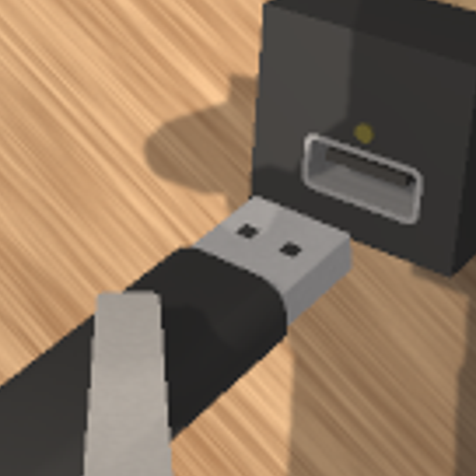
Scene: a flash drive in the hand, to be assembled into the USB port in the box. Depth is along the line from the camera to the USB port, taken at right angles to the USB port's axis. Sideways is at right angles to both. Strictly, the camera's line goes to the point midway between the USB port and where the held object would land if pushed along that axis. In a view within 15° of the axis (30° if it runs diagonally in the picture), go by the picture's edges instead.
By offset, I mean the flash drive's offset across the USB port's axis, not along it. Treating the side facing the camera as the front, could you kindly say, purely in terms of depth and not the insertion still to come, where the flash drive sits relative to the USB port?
Behind it
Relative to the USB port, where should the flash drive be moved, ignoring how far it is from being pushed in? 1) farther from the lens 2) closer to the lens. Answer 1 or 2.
2
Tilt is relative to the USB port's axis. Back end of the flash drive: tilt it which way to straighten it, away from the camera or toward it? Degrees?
Toward the camera, 9°
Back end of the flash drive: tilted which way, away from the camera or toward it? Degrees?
Away from the camera, 9°
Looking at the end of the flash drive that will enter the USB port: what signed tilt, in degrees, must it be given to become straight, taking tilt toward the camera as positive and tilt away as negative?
-9°
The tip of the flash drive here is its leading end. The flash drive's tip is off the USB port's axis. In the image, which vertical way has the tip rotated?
Up
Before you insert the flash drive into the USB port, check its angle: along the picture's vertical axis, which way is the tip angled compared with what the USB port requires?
Up
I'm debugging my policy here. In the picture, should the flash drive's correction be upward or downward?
Upward
